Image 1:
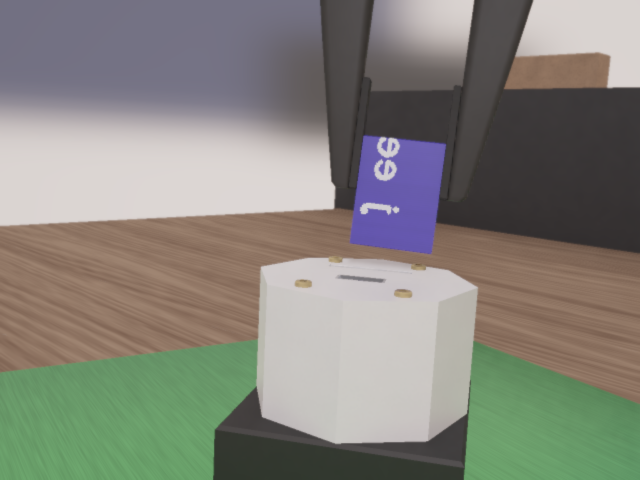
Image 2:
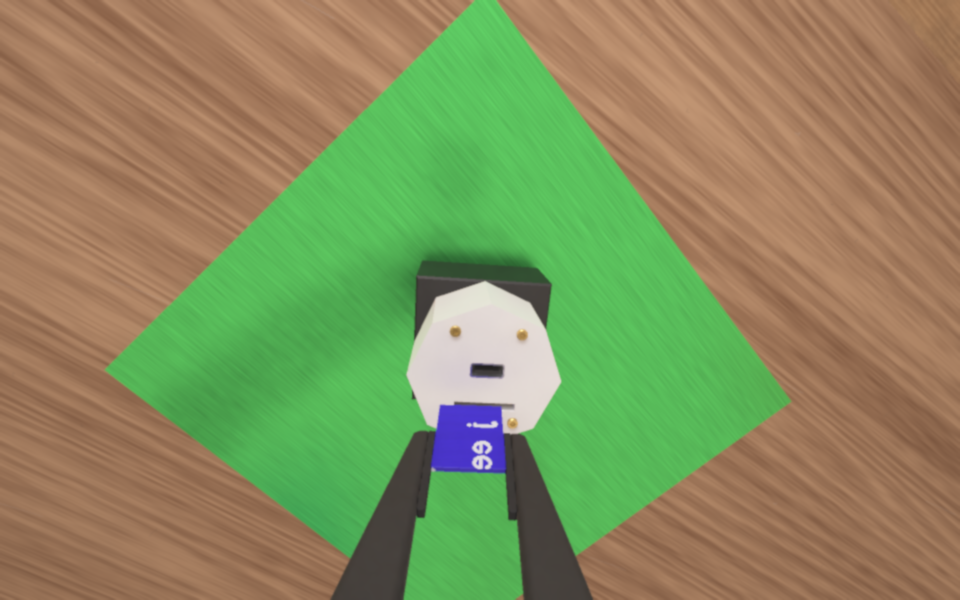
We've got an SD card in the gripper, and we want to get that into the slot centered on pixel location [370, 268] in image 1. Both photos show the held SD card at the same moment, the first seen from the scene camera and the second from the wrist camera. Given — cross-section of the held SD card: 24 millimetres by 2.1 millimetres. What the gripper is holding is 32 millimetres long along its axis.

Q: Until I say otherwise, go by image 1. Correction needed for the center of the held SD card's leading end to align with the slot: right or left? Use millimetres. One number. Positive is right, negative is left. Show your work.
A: Leading end at [390, 248], slot at [370, 268]
Gap along the axis ≈ 7.2 mm
Pushed straight in, it lands at [388, 272]
Its miss has a component of 18.6 px right
Scale that way ≈ 3.37 px/mm
Offset = 18.6 / 3.37 = 5.5 mm
Final answer: -5.5

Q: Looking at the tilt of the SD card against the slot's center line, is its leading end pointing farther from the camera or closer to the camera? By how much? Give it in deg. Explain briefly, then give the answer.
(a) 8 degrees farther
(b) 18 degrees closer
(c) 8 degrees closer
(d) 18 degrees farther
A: If it were straight, the SD card would be seen about 81° from end-on
It's seen about 89° from end-on
Its tail end leans 89 - 81 = 8° farther from the camera, so its leading end points closer to the camera
Final answer: c

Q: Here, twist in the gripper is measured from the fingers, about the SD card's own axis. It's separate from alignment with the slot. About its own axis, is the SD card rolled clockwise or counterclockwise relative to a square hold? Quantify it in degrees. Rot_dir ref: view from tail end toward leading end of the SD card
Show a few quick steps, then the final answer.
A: Across its leading end, its midline runs from [350, 243] to [431, 254]
Square in the fingers, that would run from [350, 243] to [431, 254]
So it's rolled about 0°
Final answer: 0 degrees

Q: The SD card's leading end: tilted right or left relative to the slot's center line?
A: Left

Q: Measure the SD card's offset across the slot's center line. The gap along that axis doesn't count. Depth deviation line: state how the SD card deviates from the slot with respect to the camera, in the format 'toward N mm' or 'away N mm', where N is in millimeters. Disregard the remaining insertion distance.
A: toward 4.3 mm

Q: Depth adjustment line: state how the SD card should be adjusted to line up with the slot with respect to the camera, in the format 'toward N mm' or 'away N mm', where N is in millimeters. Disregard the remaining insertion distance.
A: away 4.3 mm

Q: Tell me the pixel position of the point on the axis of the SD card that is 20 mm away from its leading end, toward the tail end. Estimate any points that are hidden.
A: [399, 180]

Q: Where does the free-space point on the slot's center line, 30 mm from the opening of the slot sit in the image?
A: [376, 169]

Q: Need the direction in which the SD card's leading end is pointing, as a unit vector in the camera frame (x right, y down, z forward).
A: [-0.13, 0.99, 0.03]

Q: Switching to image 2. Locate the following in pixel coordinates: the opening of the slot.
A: [484, 406]

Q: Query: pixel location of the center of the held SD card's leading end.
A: [470, 407]

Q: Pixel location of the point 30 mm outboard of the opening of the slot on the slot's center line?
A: [489, 451]

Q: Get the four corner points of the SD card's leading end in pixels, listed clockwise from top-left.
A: [439, 404], [501, 406], [501, 410], [439, 408]

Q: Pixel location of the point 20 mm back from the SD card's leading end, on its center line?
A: [469, 443]

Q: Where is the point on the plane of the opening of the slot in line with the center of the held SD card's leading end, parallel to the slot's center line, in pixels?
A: [470, 398]

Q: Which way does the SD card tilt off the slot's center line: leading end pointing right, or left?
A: Right

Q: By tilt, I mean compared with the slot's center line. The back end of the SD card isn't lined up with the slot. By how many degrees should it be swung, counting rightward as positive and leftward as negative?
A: +4°
